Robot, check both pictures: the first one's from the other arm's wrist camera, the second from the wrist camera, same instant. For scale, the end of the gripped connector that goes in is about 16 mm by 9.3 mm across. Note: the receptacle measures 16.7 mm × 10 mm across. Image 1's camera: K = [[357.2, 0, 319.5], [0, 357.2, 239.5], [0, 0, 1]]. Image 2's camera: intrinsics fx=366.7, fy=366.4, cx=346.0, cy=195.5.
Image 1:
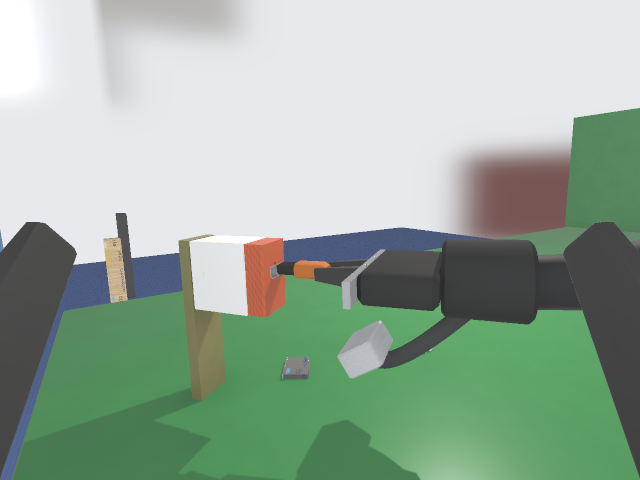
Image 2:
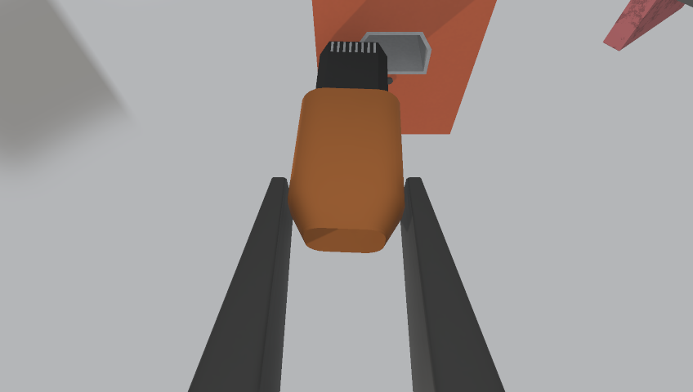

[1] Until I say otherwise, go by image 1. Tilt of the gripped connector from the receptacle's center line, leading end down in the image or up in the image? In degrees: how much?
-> down, 1°

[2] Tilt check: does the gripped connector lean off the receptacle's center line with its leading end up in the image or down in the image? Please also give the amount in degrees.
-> down, 1°

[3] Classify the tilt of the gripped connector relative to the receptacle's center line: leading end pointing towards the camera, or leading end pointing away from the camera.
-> towards

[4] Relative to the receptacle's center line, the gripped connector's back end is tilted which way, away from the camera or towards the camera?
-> away

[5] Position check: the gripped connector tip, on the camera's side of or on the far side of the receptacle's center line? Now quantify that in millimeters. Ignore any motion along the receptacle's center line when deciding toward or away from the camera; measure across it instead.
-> far side, 9 mm
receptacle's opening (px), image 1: (275, 271)
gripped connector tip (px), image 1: (280, 268)
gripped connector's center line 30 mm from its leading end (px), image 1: (309, 269)
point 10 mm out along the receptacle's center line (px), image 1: (284, 271)
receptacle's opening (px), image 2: (392, 54)
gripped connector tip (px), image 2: (353, 58)
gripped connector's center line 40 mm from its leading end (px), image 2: (346, 200)
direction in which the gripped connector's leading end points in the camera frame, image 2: [0.04, -0.85, 0.53]
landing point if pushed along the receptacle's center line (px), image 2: (353, 56)
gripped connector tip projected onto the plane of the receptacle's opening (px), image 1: (279, 268)

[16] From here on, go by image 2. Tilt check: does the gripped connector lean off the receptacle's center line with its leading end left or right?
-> right

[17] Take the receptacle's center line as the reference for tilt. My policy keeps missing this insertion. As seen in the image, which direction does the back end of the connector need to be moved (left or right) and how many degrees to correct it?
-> Right, 2 degrees

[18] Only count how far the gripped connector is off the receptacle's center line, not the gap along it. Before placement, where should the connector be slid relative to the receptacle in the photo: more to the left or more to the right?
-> It should be slid more to the right.
